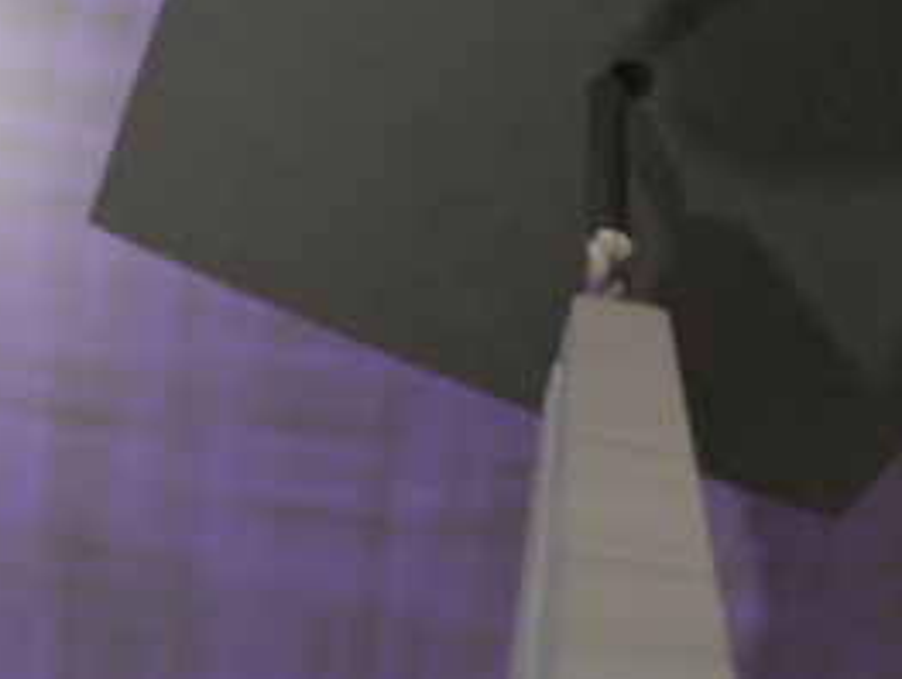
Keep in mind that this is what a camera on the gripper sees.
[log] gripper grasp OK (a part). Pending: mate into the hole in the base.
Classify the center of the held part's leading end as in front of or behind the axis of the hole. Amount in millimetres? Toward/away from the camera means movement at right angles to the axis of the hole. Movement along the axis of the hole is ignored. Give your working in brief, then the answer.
Leading end at (607, 88), hole at (630, 79)
Gap along the axis ≈ 2.4 mm
Pushed straight in, it lands at (609, 74)
Its miss has a component of 2.1 px toward the viewer
Scale that way ≈ 9.05 px/mm
Offset = 2.1 / 9.05 = 0.2 mm
Answer: 0.2 mm in front

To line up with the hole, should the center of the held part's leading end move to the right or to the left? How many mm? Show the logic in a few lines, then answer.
Leading end at (607, 88), hole at (630, 79)
Gap along the axis ≈ 2.4 mm
Pushed straight in, it lands at (609, 74)
Its miss has a component of 21.7 px to the left
Scale that way ≈ 10.7 px/mm
Offset = 21.7 / 10.7 = 2.0 mm
Answer: 2.0 mm right

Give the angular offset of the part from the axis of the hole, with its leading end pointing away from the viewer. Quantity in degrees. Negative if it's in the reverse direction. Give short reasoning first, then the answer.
Leading end at (607, 88)
20 mm back along its center line: (608, 220)
If it were straight, that would be at (590, 218)
The difference has a component of 0.3 px away from the viewer
At about 9.74 px/mm, that's 0.3 / 9.74 = 0.0 mm
Its tail end leans asin(0.0 / 20) = 0° that way
Answer: 0

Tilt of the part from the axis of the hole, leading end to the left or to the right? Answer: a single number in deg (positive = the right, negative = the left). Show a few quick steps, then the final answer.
Leading end at (607, 88)
20 mm back along its center line: (608, 220)
If it were straight, that would be at (590, 218)
The difference has a component of 18.2 px to the right
At about 12.36 px/mm, that's 18.2 / 12.36 = 1.5 mm
Its tail end leans asin(1.5 / 20) = 4° that way, so its leading end points to the left
Answer: -4

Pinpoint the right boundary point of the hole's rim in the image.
(654, 82)

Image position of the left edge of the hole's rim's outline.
(607, 76)

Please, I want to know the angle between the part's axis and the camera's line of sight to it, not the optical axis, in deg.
33

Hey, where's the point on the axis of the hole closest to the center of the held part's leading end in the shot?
(629, 92)
